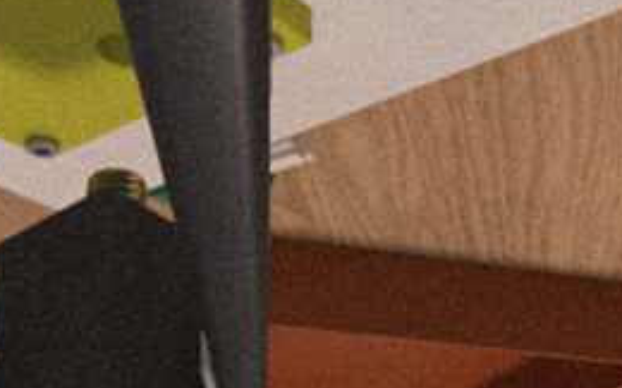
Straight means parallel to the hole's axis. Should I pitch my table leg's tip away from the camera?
No.
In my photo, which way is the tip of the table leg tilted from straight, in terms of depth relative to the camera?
Away from the camera
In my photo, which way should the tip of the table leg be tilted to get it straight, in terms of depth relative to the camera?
Toward the camera
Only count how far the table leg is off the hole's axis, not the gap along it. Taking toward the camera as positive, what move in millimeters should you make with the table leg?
9.3 mm
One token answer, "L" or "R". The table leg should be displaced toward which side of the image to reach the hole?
R
